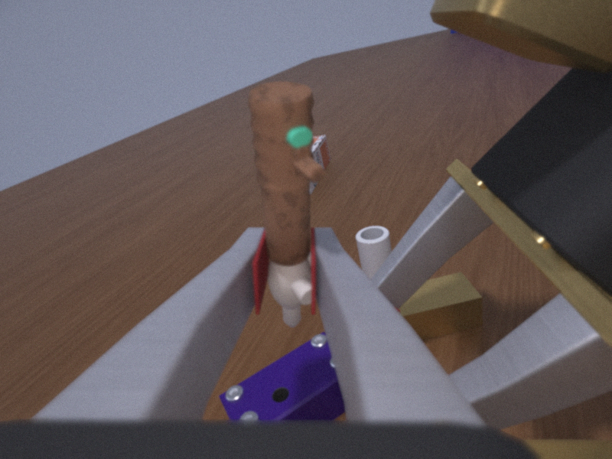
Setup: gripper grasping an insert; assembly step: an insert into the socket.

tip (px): [292, 324]
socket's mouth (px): [280, 394]
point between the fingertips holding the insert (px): [290, 249]
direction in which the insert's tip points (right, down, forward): [0.01, 0.77, 0.64]
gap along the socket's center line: 28.7 mm
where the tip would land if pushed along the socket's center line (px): [310, 381]
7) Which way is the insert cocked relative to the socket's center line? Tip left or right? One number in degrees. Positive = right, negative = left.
-8
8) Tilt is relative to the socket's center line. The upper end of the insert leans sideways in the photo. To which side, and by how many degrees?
Right, 8°
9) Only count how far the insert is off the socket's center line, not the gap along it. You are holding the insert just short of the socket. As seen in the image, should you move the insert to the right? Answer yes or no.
No
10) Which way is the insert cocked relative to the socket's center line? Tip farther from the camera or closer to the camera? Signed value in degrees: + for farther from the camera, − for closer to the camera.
15
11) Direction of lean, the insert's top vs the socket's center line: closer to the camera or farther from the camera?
closer
